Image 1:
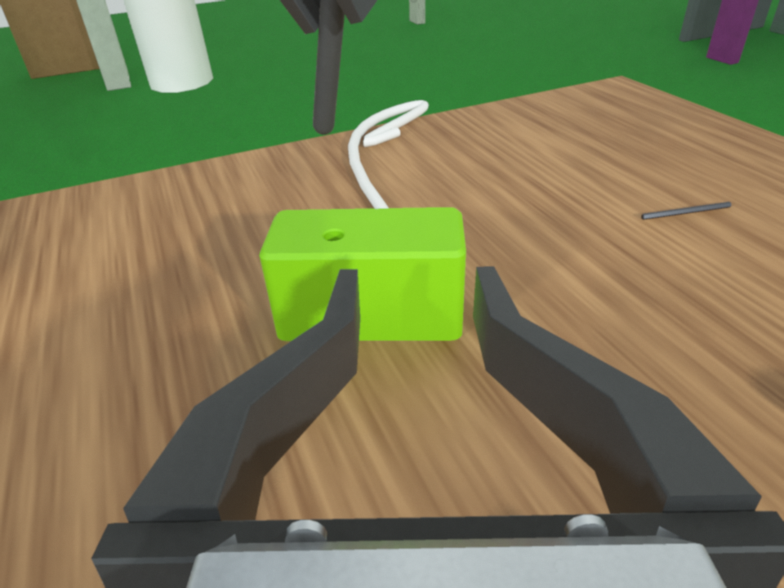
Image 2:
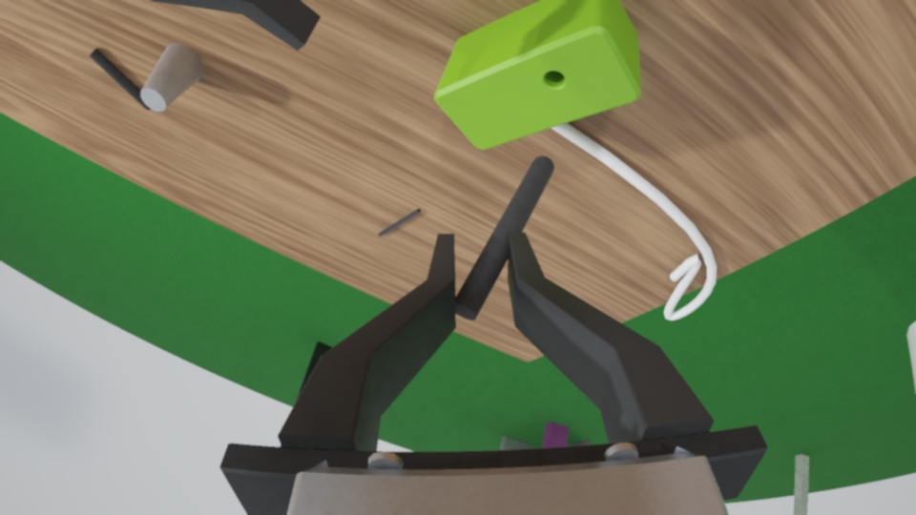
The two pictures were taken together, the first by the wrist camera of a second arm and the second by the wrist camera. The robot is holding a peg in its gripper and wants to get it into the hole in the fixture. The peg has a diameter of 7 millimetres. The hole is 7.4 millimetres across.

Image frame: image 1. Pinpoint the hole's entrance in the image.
(333, 234)
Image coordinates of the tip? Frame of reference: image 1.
(322, 133)
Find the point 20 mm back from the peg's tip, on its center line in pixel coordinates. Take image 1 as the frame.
(327, 74)
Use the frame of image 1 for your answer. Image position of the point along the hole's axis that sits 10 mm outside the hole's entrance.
(330, 210)
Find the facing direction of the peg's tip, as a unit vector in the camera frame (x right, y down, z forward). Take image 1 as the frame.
[-0.16, 0.69, 0.71]
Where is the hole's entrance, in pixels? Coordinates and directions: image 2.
(554, 80)
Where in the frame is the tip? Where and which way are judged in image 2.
(546, 159)
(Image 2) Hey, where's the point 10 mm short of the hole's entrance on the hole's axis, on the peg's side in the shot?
(551, 97)
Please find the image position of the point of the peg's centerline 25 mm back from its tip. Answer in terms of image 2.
(514, 219)
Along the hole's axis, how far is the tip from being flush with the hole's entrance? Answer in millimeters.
37.1 mm
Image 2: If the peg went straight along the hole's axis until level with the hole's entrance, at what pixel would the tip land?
(558, 86)
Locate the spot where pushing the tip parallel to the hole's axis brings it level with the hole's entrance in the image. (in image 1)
(334, 230)
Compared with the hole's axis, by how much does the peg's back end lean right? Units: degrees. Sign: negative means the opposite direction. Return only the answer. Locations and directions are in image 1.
10
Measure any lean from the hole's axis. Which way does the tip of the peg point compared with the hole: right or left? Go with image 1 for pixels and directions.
Left
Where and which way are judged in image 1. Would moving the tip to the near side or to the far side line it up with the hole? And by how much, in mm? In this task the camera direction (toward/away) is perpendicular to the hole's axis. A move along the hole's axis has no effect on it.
2.8 mm to the near side
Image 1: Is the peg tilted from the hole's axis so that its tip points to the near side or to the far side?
Far side
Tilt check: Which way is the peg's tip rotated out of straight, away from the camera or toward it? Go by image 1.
The tip is rotated 10° away from the camera.
